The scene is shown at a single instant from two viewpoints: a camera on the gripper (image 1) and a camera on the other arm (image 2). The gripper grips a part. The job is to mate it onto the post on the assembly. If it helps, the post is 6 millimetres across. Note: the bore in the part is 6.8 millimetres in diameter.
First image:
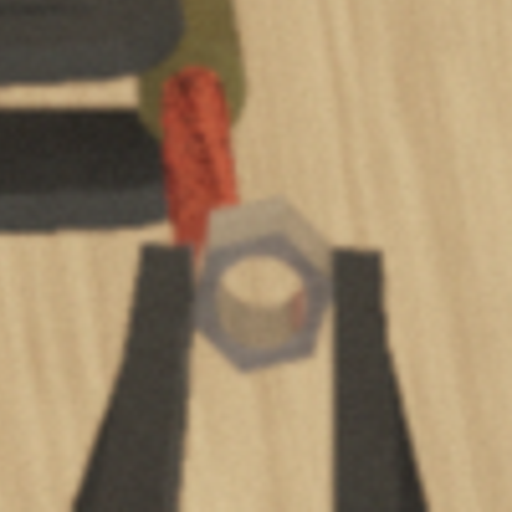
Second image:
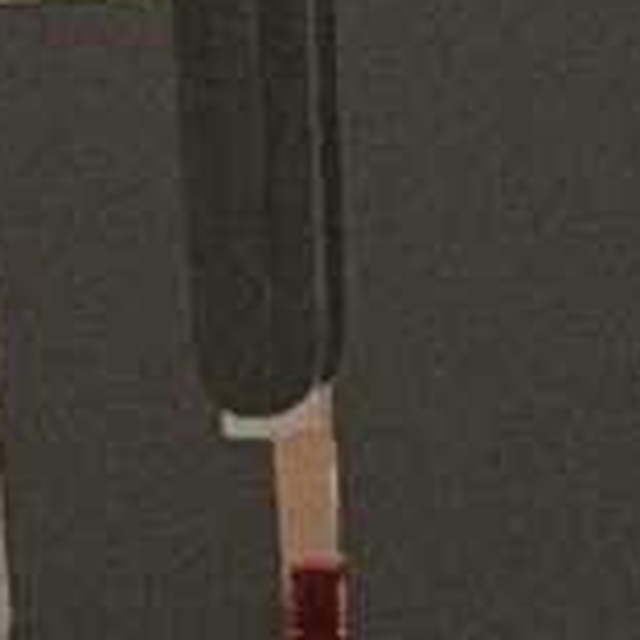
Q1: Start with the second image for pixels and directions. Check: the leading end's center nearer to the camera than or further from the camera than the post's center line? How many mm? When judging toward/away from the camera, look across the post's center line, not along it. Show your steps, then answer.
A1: The second image: leading end at (272, 430), post at (315, 560)
The first image: leading end at (263, 261), post at (207, 237)
Let g be the gap along the axis, d the offset away from the second image's camera, and s the offset to the right in the second image
s ≈ -4.2 mm
In the second image it looks 11.7 mm out along the axis: 1.0 g + 0.1 d = 11.7
In the first image it looks 4.0 mm across the axis (right is positive): 0.99 d + 0.12 s = 4.0
Solving: g = 11.2 mm, d = 4.5 mm
=> Further, 4.5 mm

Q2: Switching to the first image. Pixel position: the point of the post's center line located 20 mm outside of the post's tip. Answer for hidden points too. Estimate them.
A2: (226, 409)

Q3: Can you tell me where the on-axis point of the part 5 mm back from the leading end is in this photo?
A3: (261, 302)

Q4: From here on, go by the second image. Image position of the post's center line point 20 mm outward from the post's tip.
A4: (314, 337)

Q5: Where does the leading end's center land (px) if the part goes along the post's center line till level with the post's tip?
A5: (272, 556)

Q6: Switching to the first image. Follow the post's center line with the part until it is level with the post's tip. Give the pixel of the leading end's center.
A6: (250, 173)

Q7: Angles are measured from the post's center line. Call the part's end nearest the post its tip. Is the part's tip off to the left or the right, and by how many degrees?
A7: The right, 7°

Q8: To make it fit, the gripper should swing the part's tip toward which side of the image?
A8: Left
